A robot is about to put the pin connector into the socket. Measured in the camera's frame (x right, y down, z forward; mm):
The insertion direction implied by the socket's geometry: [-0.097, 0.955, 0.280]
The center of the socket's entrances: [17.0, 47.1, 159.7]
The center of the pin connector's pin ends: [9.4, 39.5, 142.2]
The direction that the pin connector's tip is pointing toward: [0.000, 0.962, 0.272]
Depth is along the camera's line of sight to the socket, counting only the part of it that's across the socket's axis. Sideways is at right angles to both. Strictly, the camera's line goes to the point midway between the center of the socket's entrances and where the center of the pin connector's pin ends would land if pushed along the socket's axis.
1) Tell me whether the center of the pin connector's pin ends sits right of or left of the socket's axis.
left

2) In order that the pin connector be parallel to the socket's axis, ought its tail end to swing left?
no

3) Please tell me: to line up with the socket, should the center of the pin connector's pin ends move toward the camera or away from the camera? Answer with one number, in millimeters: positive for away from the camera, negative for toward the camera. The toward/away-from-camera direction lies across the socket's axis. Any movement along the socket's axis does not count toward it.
16
